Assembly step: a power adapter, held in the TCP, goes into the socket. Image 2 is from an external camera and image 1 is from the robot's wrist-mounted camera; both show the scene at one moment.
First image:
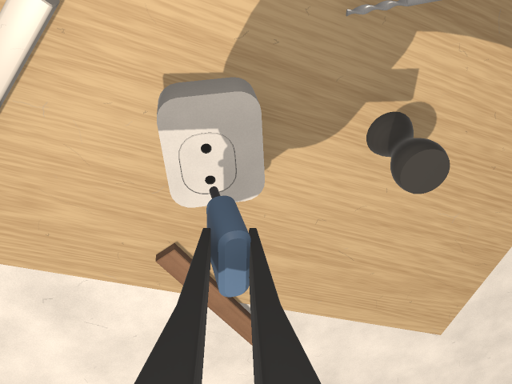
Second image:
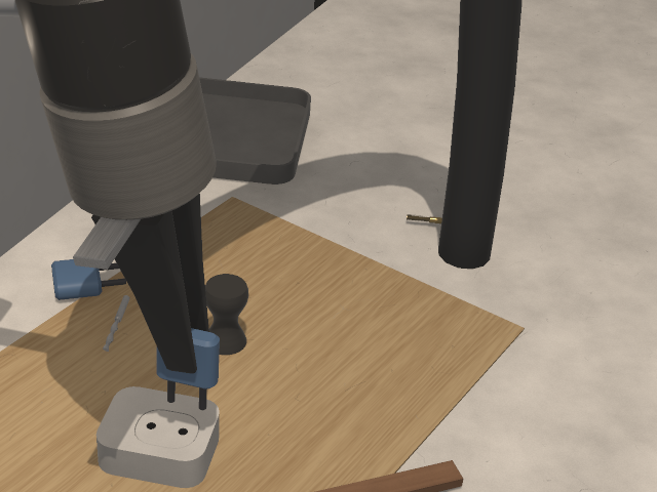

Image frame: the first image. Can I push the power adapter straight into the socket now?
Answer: No. Tilt the power adapter's rear end 7° to the left, pivoting on its tip. Roll it 5° anticlockwise, as seen from its rear end. Move the power adapter 12.0 mm nearer to the camera. Then guide it straight in.

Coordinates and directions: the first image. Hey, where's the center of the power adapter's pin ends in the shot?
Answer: [213, 206]

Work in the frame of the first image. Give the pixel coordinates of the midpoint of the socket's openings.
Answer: [208, 164]

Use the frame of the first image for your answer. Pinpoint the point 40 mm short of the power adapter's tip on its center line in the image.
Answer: [230, 255]

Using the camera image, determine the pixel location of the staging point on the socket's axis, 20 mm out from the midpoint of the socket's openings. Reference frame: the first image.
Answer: [210, 184]

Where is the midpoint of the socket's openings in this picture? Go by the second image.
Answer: [167, 428]

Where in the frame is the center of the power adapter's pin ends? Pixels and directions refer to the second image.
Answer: [186, 404]

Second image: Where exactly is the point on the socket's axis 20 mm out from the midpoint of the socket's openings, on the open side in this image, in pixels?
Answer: [166, 403]

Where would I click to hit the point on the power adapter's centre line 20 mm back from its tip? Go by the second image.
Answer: [187, 375]

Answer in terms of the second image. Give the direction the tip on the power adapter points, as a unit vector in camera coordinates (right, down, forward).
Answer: [-0.07, 0.88, 0.48]

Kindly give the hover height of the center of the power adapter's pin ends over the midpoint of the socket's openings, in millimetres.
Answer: 21.7 mm

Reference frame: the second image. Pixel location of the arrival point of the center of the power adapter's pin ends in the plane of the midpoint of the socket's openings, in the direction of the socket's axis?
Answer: [187, 432]

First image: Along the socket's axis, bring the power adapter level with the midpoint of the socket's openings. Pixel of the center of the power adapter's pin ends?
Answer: [211, 183]

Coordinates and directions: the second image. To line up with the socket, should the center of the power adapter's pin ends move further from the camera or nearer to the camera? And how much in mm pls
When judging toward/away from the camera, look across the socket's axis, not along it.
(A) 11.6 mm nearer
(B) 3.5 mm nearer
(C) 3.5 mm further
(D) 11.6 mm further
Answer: C
